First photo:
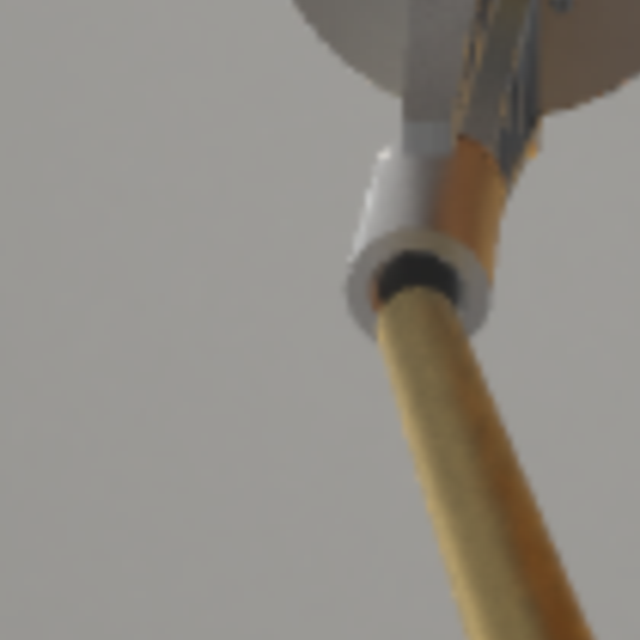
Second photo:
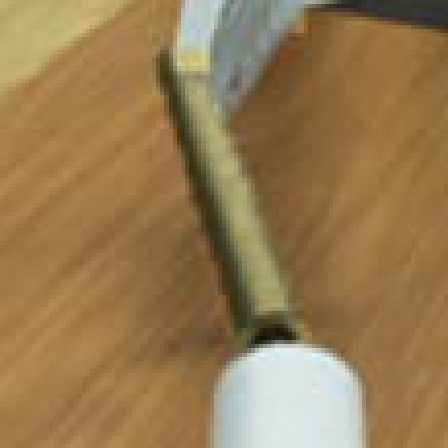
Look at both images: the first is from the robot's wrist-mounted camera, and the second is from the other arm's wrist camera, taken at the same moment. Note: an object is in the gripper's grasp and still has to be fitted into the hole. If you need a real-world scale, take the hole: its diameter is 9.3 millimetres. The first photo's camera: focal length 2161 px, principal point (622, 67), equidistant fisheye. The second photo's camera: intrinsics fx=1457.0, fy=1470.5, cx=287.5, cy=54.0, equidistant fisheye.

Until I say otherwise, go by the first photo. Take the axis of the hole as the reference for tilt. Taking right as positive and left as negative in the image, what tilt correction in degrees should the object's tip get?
10°
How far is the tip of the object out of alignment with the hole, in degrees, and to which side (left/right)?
10 degrees, left
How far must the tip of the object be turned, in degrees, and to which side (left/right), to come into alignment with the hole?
10 degrees, right
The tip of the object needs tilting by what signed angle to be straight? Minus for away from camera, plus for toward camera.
+12°
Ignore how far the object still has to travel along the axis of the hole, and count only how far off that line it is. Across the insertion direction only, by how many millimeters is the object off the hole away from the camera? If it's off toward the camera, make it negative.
-2 mm
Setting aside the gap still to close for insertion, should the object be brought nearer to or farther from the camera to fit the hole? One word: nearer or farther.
farther
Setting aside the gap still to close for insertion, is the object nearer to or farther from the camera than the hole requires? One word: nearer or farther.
nearer
